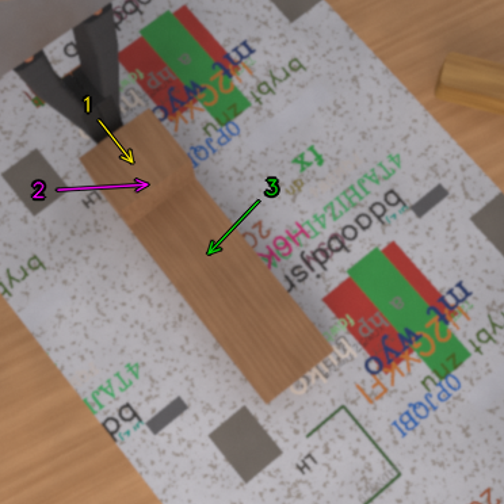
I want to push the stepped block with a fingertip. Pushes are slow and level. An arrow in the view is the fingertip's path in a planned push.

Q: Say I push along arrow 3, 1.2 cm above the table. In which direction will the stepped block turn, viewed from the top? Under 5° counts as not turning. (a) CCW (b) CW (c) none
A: b
